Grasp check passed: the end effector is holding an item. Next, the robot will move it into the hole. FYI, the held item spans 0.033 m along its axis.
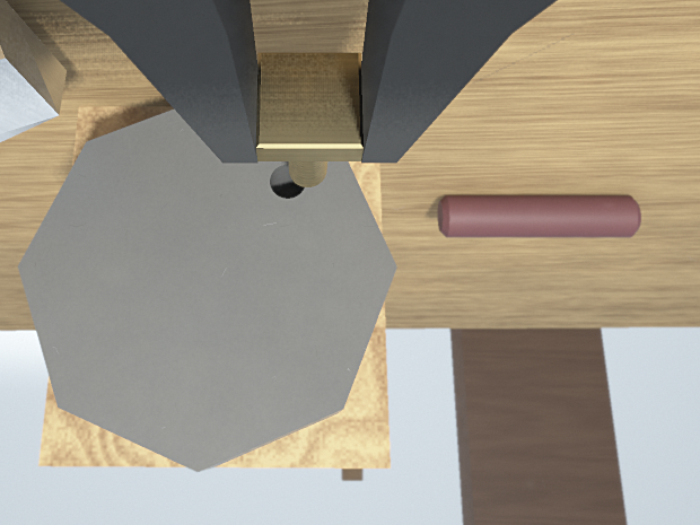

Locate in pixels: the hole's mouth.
(287, 181)

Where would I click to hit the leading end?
(307, 170)

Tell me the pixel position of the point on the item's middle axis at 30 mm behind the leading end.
(309, 106)

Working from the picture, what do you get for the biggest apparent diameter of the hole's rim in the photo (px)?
36 px

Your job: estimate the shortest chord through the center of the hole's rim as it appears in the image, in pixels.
34 px

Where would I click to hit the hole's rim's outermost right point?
(305, 180)

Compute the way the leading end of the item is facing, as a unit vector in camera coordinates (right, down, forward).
[0.01, 0.35, 0.94]

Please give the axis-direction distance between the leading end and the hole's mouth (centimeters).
1.33 cm

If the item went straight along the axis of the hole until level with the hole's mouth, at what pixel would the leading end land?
(307, 191)

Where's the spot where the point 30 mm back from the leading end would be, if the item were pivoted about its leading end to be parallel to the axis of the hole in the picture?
(308, 106)

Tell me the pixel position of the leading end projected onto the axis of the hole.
(286, 159)

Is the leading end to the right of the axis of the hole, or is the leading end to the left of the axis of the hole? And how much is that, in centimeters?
right, 0.41 cm

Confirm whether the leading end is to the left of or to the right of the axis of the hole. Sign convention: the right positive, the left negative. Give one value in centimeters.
0.41

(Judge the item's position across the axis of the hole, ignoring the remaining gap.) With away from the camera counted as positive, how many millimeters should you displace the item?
2.4 mm

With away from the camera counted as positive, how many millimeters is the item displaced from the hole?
-2.4 mm
